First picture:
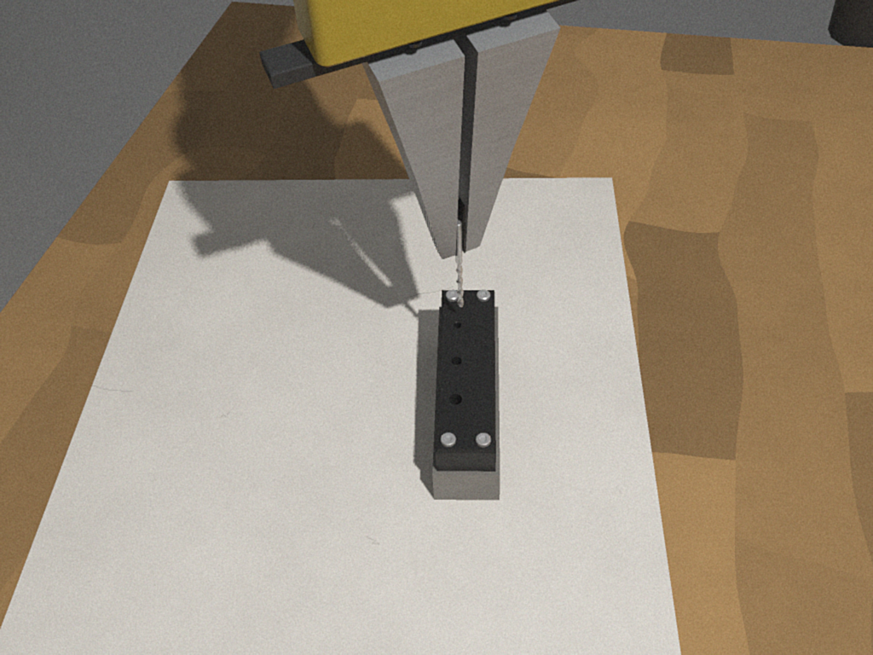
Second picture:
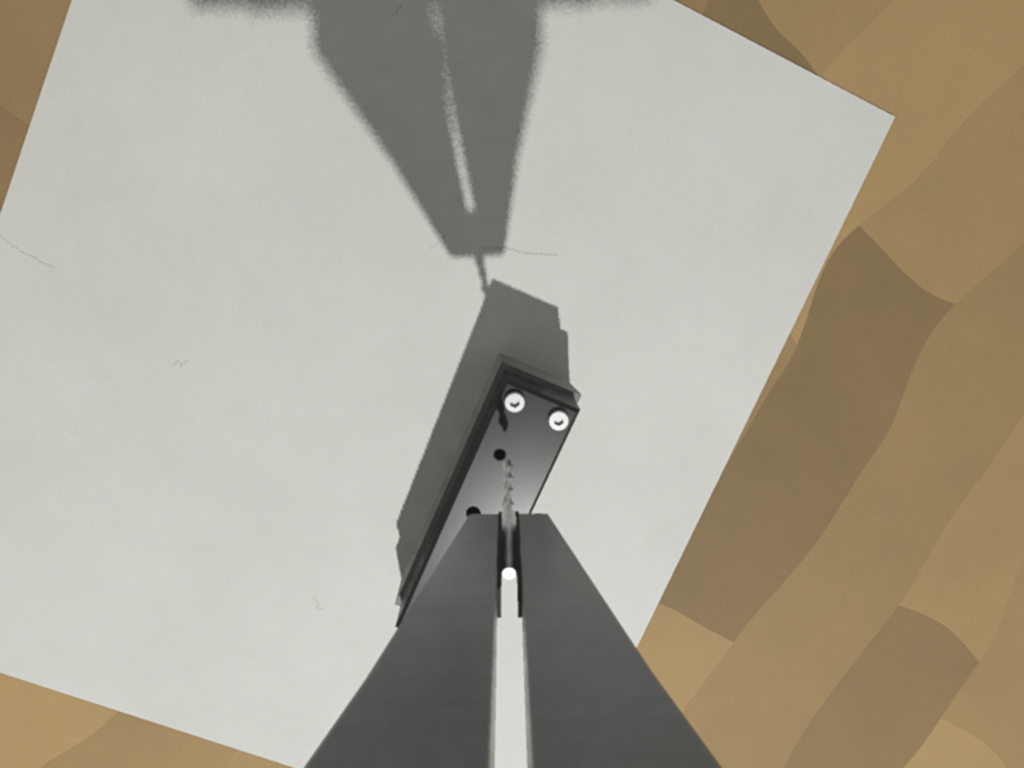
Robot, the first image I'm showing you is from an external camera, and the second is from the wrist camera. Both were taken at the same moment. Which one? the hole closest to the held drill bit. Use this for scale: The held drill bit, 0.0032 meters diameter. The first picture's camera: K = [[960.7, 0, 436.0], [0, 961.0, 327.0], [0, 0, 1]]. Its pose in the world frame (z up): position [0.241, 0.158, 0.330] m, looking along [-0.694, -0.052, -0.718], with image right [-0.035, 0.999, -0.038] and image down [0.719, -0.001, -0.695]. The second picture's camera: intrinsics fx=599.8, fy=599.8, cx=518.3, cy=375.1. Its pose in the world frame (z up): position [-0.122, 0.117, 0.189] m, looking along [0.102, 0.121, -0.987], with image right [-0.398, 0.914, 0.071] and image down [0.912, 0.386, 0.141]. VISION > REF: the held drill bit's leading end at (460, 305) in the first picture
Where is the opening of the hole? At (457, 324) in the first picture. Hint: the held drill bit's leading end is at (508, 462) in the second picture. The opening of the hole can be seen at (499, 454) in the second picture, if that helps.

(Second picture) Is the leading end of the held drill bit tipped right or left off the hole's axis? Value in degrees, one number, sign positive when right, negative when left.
1
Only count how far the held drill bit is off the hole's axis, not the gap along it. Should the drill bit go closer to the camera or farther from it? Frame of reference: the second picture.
Farther
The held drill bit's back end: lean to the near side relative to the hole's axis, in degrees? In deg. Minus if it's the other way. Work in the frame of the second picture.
-3
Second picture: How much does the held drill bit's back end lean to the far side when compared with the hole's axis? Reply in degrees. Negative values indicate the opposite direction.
3
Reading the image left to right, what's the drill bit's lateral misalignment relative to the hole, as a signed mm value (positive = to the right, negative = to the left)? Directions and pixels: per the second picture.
+2.5 mm
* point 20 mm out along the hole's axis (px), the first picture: (456, 296)
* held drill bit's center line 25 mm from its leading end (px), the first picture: (459, 271)
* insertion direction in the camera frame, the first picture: [0.04, 0.64, 0.77]
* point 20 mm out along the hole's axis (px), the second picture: (500, 478)
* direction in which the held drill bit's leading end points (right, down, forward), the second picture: [-0.02, -0.27, 0.96]
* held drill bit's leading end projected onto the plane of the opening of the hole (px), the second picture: (507, 449)
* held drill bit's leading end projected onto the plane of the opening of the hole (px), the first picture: (460, 320)
